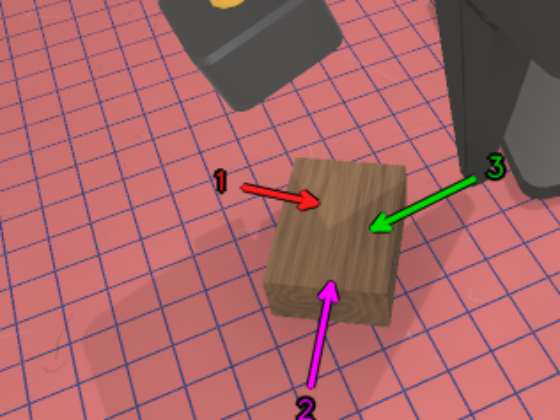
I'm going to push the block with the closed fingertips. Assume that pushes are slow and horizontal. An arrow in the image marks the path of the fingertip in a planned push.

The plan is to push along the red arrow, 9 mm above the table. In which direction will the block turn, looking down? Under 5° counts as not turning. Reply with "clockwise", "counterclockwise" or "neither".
clockwise
